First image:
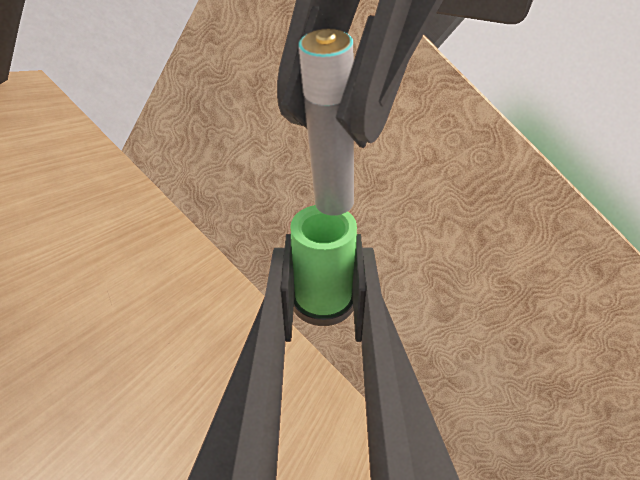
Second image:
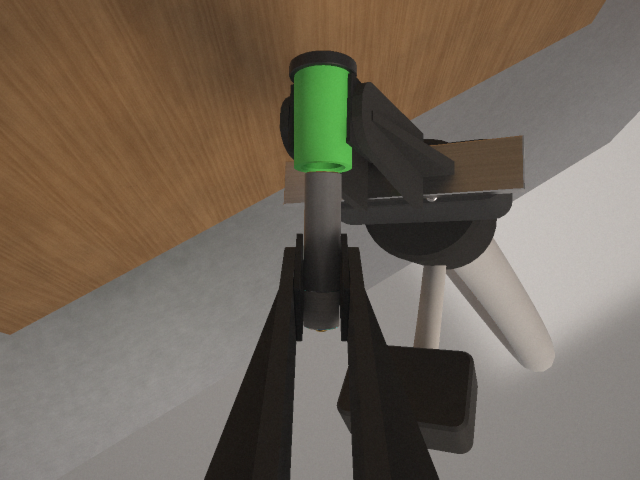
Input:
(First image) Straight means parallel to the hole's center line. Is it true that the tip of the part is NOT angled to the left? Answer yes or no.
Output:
yes
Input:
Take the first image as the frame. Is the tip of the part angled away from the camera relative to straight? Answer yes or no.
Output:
yes
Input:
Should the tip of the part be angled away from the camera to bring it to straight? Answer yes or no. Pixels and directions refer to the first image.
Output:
no
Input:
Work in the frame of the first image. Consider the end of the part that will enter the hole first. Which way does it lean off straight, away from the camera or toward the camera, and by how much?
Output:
Away from the camera, 6°
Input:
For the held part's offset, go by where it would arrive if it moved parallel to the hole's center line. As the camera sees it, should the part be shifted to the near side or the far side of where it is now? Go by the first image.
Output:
the near side
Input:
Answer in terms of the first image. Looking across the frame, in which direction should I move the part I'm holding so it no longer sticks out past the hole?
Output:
To the left.
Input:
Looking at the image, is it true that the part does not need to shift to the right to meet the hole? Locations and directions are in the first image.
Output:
Yes
